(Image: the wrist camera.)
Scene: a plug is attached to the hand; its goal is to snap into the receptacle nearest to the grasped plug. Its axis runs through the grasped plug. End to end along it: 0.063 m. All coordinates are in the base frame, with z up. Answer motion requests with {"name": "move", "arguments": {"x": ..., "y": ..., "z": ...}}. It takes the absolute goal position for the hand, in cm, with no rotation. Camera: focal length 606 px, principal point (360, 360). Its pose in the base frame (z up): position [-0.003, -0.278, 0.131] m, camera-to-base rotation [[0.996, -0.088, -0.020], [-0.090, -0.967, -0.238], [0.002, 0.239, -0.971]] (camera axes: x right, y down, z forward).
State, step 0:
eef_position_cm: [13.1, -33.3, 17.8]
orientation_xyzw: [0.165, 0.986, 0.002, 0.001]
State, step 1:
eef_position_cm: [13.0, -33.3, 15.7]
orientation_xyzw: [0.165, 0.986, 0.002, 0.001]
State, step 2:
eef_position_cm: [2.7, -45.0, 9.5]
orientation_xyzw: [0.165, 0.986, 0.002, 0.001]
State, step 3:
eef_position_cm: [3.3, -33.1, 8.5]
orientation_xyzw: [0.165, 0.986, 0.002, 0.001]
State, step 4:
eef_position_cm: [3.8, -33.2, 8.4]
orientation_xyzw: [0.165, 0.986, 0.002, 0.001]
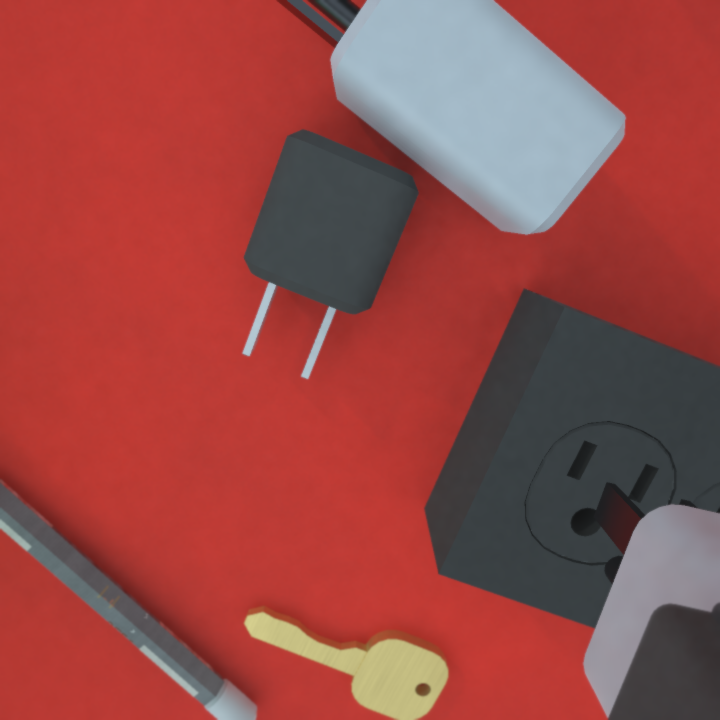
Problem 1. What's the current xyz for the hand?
[3.8, -33.2, 8.4]

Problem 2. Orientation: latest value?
[0.165, 0.986, 0.002, 0.001]

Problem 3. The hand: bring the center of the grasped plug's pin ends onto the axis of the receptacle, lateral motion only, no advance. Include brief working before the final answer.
Now at [3.8, -33.2, 8.4]
Move by [0.1, -0.1, 0.0]
x: 3.8 + 0.1 = 3.9
y: -33.2 - 0.1 = -33.3
z: 8.4 + 0.0 = 8.4
=> {"name": "move", "arguments": {"x": 3.9, "y": -33.3, "z": 8.4}}
